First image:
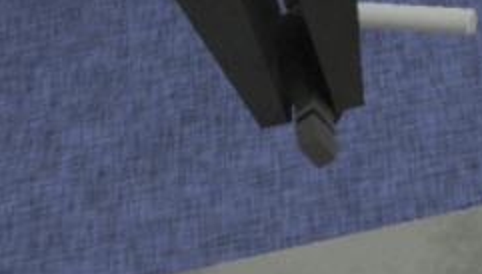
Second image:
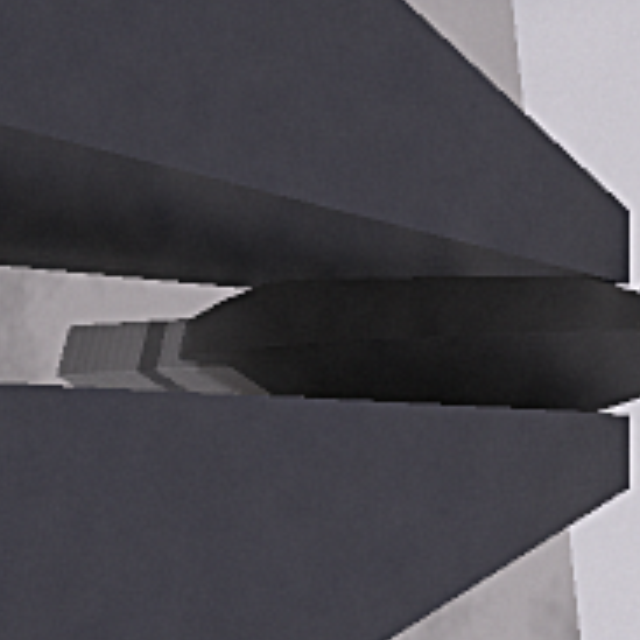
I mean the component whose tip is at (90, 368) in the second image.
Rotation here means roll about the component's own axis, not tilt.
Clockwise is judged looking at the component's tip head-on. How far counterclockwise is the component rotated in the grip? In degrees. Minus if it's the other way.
+22
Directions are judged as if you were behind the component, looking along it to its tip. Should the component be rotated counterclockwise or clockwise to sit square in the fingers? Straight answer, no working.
counterclockwise
